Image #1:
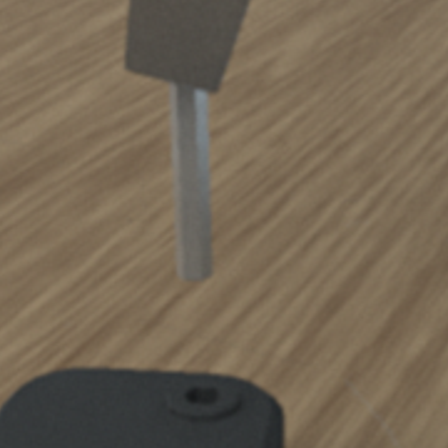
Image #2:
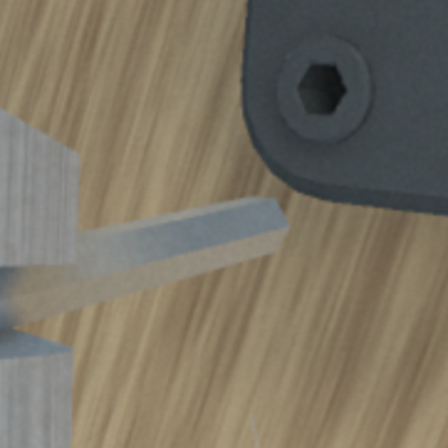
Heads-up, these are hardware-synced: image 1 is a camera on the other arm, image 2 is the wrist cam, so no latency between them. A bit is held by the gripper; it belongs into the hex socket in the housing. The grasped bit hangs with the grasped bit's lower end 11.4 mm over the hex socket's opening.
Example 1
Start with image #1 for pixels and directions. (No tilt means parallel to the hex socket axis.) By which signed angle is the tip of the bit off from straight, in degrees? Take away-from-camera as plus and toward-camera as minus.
-5.8°
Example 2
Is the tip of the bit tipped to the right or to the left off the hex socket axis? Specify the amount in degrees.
Left, 0.2°
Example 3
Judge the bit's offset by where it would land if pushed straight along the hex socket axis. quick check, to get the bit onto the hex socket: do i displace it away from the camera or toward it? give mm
toward the camera, 11.5 mm
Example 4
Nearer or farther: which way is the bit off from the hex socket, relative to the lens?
Farther
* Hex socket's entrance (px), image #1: [203, 394]
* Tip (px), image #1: [194, 277]
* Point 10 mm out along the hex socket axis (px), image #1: [200, 324]
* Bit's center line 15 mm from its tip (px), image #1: [190, 167]
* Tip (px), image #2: [264, 223]
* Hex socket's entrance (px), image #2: [319, 89]
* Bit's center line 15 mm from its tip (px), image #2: [149, 252]
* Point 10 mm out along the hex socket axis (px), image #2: [258, 81]
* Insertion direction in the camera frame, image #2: [0.55, 0.02, 0.83]
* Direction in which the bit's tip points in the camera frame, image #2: [0.54, -0.08, 0.84]
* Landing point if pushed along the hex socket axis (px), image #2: [334, 219]
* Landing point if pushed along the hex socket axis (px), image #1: [197, 353]
